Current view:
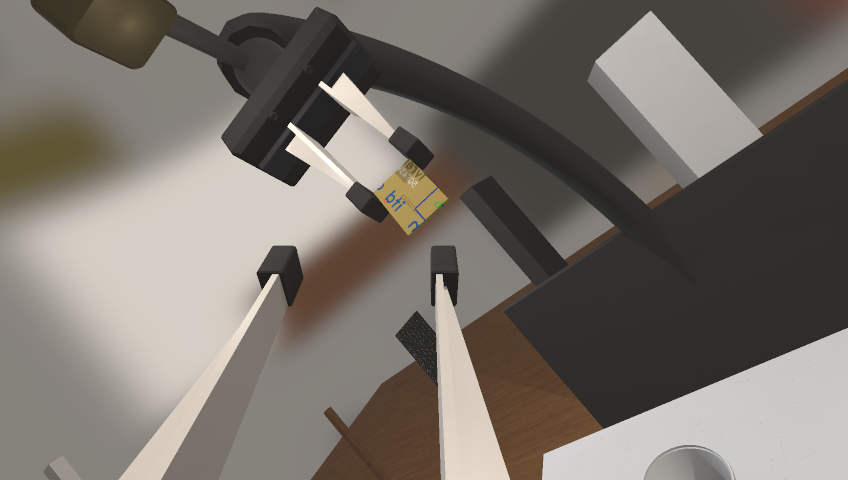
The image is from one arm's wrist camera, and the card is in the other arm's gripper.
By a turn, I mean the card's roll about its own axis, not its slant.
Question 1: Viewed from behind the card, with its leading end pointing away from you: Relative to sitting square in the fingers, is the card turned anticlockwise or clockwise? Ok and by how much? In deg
Anticlockwise, 4°
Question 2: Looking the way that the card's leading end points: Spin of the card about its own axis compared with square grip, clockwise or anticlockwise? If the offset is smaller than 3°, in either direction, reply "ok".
Anticlockwise
